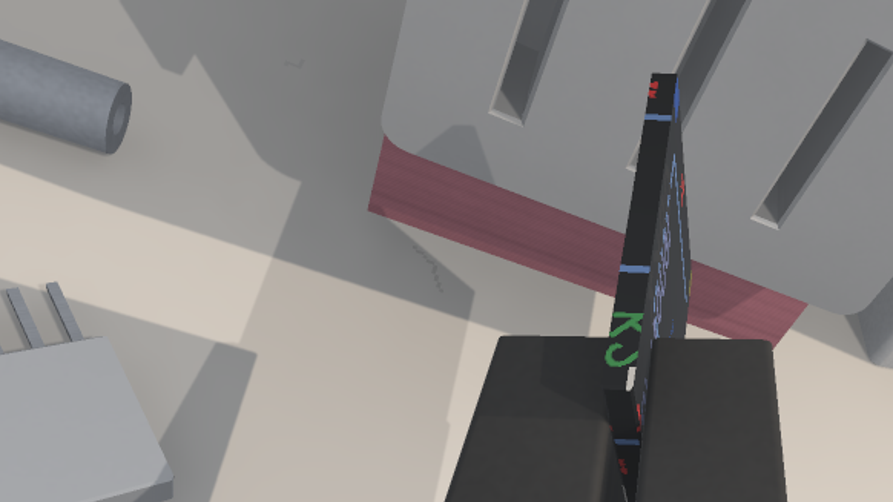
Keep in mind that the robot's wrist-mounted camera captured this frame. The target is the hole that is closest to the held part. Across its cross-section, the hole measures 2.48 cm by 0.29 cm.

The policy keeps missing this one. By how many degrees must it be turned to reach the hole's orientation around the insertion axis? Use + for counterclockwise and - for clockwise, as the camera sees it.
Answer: -26°
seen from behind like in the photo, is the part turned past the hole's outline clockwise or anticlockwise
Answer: anticlockwise
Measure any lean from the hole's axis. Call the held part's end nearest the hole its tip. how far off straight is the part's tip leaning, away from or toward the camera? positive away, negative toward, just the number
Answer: -3°
